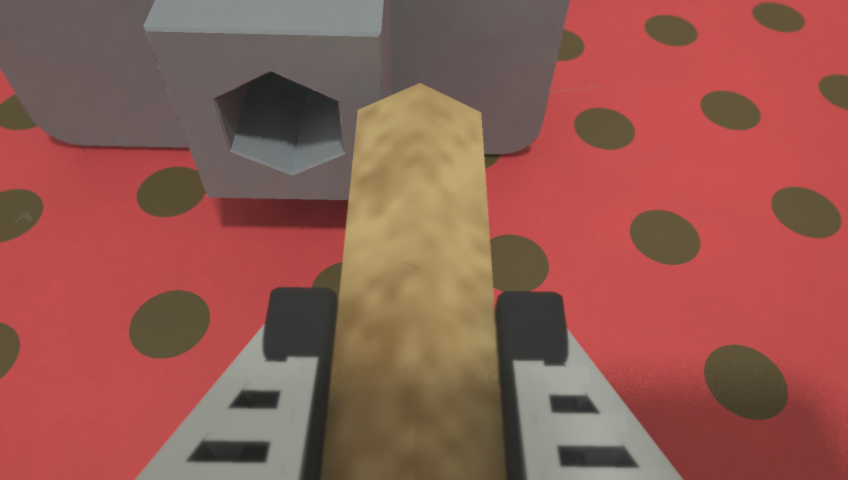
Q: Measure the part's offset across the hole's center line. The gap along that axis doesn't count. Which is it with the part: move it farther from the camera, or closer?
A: Move it farther from the camera, 6.3 mm.
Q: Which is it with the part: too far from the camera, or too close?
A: Too close to the camera, 6.3 mm.
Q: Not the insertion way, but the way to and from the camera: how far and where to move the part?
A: 6.3 mm farther from the camera
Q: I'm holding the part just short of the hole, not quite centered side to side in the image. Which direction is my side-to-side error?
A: Rightward.
